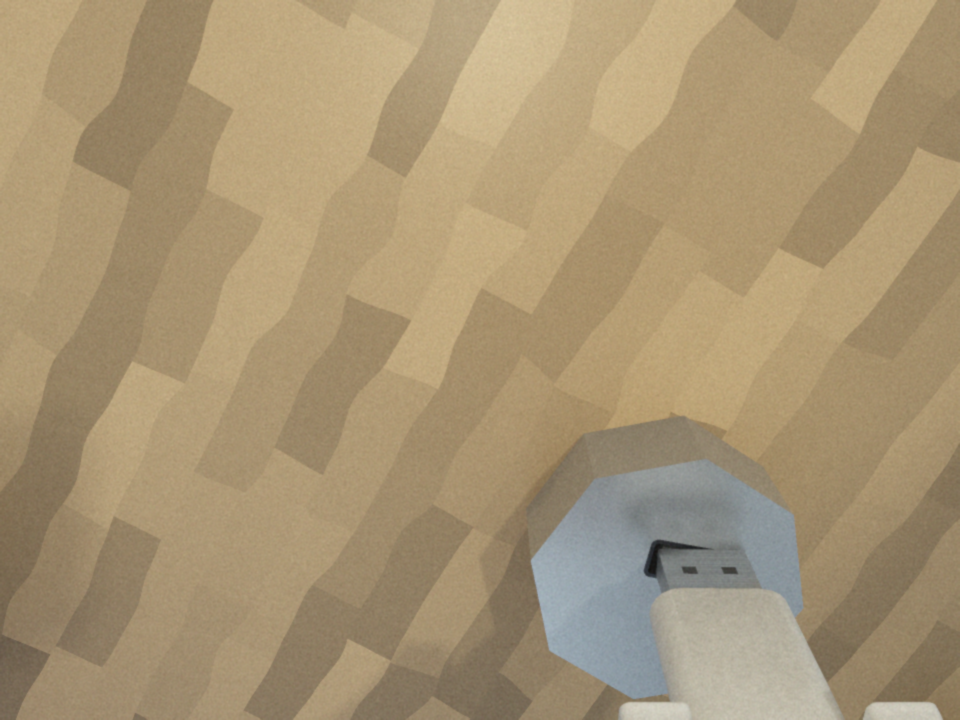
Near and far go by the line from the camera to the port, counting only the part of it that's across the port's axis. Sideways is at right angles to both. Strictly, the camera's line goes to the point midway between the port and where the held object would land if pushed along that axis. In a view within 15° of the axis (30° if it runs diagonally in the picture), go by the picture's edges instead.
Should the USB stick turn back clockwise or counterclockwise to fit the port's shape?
clockwise
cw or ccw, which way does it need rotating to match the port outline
cw
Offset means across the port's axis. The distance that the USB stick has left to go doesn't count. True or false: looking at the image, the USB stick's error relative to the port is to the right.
True
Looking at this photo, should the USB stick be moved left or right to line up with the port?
It should be moved left.
